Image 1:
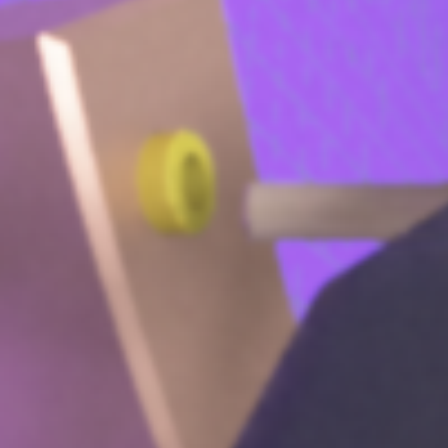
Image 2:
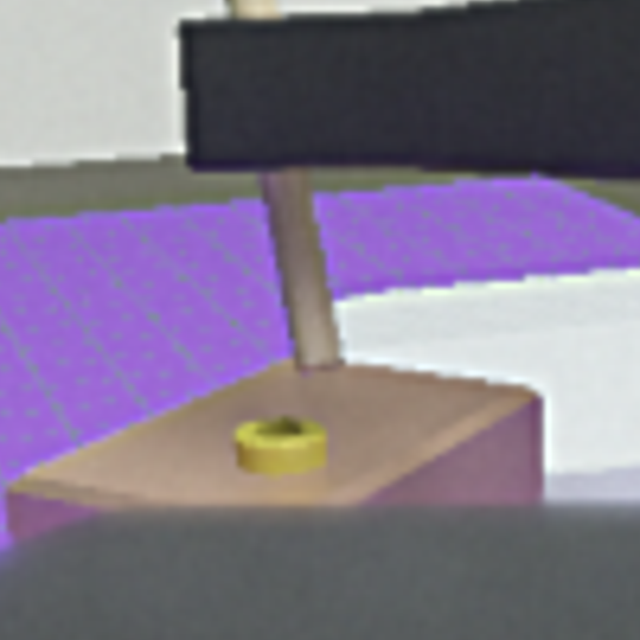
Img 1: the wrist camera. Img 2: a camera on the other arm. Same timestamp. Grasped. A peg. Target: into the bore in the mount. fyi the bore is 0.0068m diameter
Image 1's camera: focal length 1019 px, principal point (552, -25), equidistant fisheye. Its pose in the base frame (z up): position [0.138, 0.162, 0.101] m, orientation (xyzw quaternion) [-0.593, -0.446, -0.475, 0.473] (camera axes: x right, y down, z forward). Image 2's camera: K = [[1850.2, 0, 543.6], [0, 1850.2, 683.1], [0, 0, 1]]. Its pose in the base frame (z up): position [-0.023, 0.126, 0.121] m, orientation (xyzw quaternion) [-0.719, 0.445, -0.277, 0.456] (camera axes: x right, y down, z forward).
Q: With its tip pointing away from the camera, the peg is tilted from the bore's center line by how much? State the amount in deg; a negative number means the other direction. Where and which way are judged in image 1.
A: -19

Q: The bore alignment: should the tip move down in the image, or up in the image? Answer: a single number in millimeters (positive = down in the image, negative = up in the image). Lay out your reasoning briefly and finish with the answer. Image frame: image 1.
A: Tip at (244, 211), bore at (194, 182)
Gap along the axis ≈ 8.3 mm
Pushed straight in, it lands at (177, 215)
Its miss has a component of 32.5 px down in the image
Scale that way ≈ 8.85 px/mm
Offset = 32.5 / 8.85 = 3.7 mm
=> -3.7

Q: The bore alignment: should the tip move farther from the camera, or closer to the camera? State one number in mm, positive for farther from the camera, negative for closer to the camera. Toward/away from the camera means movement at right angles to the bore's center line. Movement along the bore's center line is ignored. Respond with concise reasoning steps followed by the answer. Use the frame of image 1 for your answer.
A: Image 1: tip at (244, 211), bore at (194, 182)
Image 2: tip at (320, 370), bore at (279, 430)
Let g be the gap along the axis, d the offset away from image 1's camera, and s the offset downward in image 1
s ≈ 3.7 mm
In image 1 it looks 5.1 mm out along the axis: 0.89 g + 0.46 d - 0.01 s = 5.1
In image 2 it looks 5.9 mm across the axis (right is positive): -0.59 d + 0.81 s = 5.9
Solving: g = 8.3 mm, d = -4.9 mm
=> +4.9

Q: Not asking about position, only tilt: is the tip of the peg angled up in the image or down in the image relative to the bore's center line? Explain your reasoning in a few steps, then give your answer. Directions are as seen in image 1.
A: Tip at (244, 211)
20 mm back along its center line: (428, 210)
If it were straight, that would be at (421, 196)
The difference has a component of 16.4 px down in the image
At about 9.42 px/mm, that's 16.4 / 9.42 = 1.7 mm
Its rear end leans asin(1.7 / 20) = 5° that way, so its tip points up in the image
=> up
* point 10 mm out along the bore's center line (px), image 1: (272, 175)
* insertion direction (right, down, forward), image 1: [-0.99, 0.14, 0.10]
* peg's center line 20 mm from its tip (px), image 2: (291, 214)
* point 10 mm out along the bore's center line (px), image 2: (274, 356)
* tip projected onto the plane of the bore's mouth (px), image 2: (324, 432)
